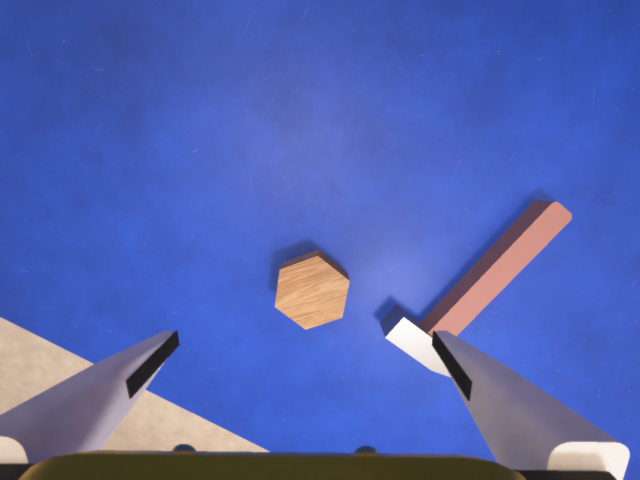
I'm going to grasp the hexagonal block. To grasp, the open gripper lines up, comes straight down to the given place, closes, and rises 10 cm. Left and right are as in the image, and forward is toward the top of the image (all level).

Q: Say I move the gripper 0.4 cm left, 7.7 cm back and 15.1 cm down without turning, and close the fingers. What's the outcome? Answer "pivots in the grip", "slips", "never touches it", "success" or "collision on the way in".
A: slips

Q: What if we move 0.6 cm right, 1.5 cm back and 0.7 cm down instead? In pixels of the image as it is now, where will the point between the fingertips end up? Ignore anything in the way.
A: (318, 358)

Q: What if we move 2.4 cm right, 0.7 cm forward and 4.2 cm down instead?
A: (351, 285)
